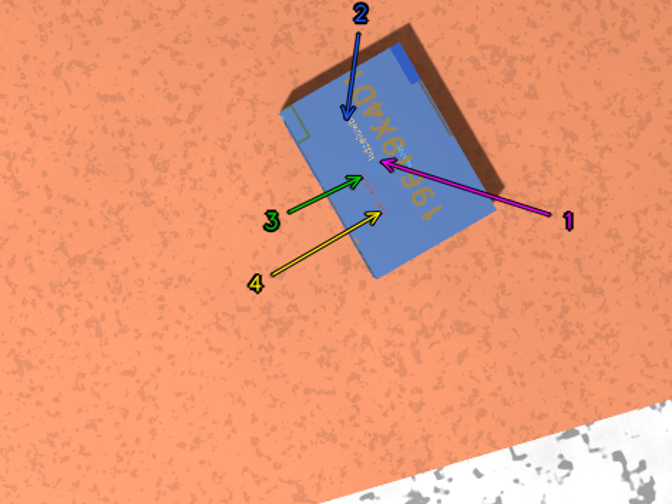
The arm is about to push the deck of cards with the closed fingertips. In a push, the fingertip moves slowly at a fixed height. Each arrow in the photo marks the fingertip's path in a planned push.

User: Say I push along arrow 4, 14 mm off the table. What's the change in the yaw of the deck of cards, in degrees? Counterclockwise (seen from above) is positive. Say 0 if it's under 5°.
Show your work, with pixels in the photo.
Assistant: The push goes from (272, 274) to (379, 213).
In the photo, it goes mostly right.
The center of mass is at (385, 161).
The push's line passes below the center of mass.
Pushing right, below the center of mass, turns it counterclockwise.
Answer: 19
